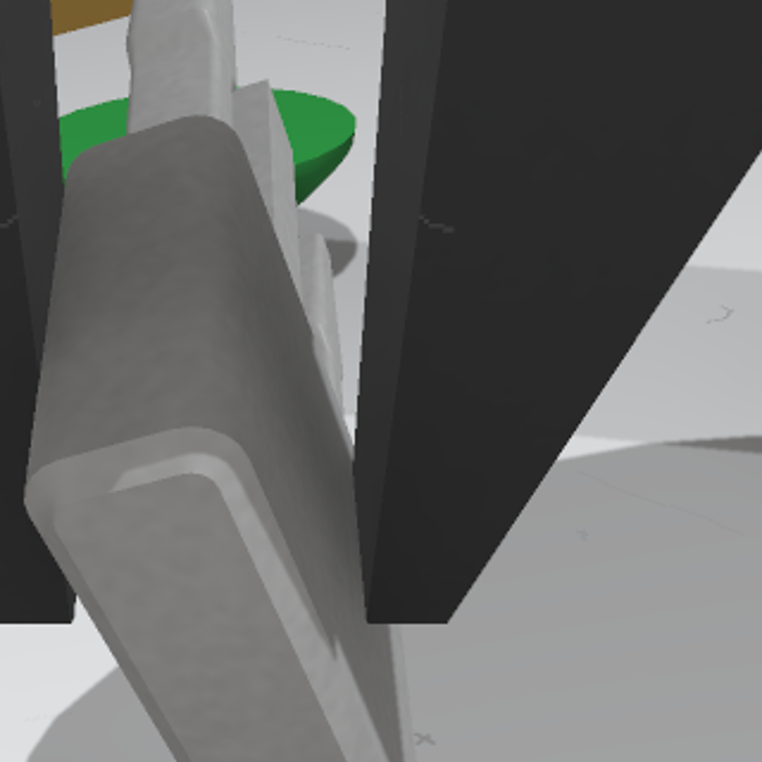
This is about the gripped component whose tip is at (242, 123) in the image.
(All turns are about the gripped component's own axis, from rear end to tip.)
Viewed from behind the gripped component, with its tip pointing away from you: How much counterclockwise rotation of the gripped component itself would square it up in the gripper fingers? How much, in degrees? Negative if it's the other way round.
-19.2
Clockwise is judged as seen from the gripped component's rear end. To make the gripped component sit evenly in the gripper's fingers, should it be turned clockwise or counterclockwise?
clockwise
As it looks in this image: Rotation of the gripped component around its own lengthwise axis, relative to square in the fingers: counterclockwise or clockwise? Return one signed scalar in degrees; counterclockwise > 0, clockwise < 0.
+19.2
